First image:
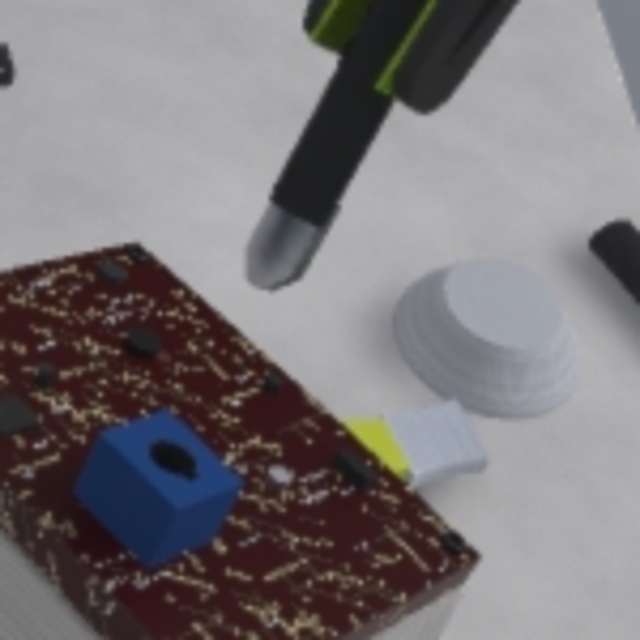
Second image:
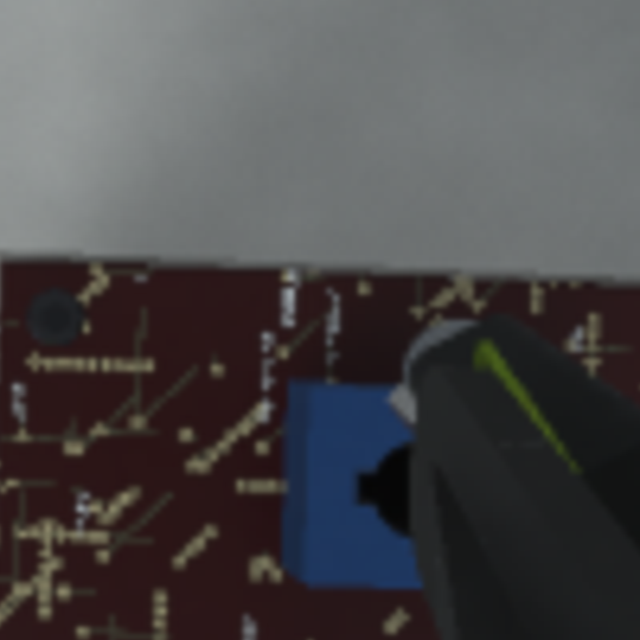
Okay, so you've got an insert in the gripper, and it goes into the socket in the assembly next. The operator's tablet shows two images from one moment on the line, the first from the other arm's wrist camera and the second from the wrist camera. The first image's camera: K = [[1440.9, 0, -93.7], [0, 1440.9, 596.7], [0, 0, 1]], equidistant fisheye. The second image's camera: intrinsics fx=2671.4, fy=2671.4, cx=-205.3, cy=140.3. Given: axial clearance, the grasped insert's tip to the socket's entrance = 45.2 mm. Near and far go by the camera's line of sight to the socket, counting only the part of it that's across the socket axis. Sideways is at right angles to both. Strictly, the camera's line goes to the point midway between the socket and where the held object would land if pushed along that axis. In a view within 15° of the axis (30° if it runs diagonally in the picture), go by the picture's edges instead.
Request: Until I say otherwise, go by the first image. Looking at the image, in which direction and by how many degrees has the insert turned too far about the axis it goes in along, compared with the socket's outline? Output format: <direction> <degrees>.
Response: counterclockwise 32

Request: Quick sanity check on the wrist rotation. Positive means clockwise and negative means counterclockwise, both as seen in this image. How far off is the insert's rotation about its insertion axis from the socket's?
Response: -32°

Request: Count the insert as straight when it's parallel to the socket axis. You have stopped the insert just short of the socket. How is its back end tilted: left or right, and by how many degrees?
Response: Right, 3°

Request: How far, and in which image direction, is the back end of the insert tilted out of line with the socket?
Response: 3° to the right

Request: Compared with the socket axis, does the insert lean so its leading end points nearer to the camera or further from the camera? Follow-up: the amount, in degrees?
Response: nearer, 8°

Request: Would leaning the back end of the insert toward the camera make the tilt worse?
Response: No

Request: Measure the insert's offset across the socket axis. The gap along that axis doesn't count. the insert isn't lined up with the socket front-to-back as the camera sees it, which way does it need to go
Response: back, away from the camera

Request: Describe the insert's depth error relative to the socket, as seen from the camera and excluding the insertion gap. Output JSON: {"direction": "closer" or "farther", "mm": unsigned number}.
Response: {"direction": "closer", "mm": 14.4}

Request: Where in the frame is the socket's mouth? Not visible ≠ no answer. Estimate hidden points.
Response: (172, 457)

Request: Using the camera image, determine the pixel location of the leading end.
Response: (256, 283)

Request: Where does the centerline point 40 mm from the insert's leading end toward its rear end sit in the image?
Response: (385, 45)

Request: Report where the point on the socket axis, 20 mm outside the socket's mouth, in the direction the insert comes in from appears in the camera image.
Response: (215, 368)

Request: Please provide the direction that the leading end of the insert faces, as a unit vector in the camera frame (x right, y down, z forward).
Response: [-0.34, 0.72, 0.61]

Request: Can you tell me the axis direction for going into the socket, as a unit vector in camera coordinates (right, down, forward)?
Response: [-0.24, 0.67, 0.71]

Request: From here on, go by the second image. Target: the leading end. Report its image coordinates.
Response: (447, 363)

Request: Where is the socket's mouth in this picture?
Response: (420, 490)

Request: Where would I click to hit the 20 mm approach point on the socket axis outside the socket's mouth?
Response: (466, 510)

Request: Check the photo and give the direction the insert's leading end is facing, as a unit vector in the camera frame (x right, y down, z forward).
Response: [0.03, -0.10, 0.99]

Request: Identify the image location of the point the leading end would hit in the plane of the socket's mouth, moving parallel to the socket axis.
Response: (345, 346)

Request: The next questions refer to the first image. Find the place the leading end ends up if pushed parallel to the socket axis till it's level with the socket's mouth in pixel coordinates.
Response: (150, 503)
